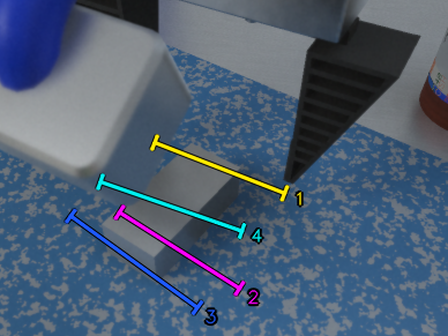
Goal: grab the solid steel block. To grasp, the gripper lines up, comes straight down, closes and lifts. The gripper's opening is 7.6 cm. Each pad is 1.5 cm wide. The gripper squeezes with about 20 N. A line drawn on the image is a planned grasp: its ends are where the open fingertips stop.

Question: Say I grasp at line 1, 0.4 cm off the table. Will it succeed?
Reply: No.
